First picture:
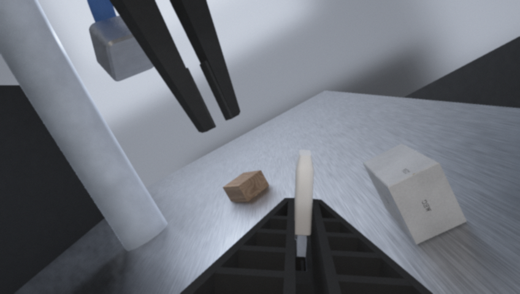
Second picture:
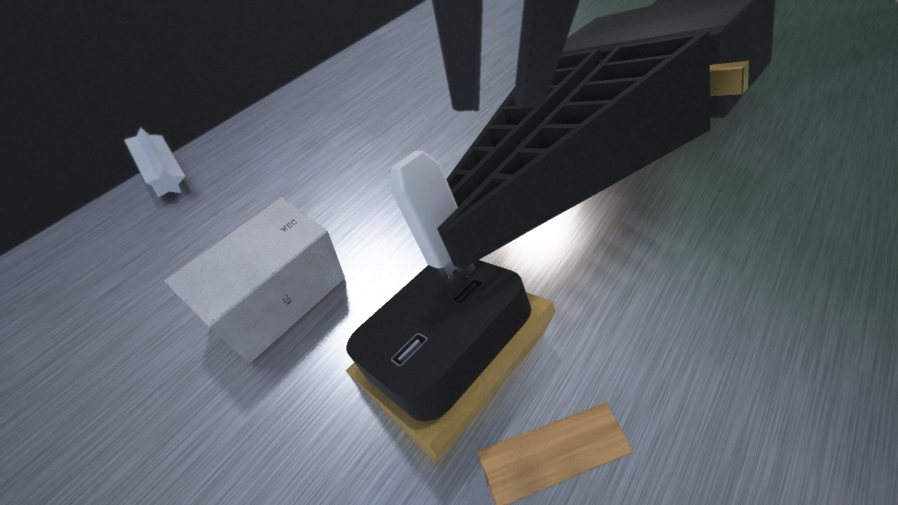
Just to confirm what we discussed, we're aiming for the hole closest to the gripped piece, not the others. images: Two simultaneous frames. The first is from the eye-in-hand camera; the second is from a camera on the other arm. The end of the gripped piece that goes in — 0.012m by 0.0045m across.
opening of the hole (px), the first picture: (300, 263)
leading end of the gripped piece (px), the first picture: (301, 250)
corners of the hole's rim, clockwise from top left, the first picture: (295, 256), (305, 257), (306, 271), (295, 270)
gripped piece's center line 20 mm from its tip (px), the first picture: (302, 212)
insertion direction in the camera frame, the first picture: [-0.01, 0.97, 0.22]
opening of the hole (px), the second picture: (467, 291)
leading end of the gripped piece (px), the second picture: (461, 277)
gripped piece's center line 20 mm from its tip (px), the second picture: (441, 234)
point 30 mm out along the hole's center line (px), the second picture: (438, 227)
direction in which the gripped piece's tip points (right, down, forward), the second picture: [0.35, 0.77, 0.54]
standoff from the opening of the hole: 7 mm
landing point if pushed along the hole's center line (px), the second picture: (467, 291)
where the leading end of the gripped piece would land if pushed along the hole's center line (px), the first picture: (300, 263)

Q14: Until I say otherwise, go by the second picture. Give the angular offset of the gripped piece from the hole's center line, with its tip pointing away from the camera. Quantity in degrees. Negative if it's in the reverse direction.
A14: 0

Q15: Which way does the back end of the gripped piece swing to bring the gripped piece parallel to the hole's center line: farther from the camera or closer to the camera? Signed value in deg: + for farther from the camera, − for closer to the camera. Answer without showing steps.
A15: 0

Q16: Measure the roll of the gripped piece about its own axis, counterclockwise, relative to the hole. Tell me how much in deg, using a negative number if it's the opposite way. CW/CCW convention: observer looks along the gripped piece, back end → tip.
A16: 0

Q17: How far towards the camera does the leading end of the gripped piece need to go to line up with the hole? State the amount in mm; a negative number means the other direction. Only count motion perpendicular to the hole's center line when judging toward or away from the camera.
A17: 0
